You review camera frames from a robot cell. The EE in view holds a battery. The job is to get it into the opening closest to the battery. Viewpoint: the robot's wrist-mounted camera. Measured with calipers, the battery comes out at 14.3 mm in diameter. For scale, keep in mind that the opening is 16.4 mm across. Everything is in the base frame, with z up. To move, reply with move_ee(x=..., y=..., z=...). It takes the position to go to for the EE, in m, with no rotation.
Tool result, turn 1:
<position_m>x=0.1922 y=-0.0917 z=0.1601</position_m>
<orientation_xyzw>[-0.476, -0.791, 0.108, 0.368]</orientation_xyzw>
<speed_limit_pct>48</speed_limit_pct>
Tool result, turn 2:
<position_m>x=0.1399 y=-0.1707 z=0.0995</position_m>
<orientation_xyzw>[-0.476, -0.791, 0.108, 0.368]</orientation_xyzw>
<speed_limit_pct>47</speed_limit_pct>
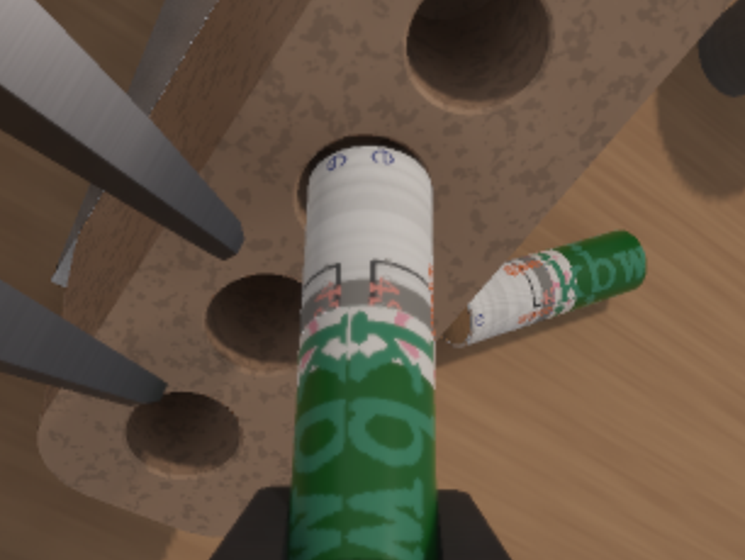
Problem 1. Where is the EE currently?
x=0.1399 y=-0.1707 z=0.0995

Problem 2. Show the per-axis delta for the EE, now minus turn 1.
x=-0.0523 y=-0.0790 z=-0.0606

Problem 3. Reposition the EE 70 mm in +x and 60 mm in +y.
move_ee(x=0.2099, y=-0.1107, z=0.0995)
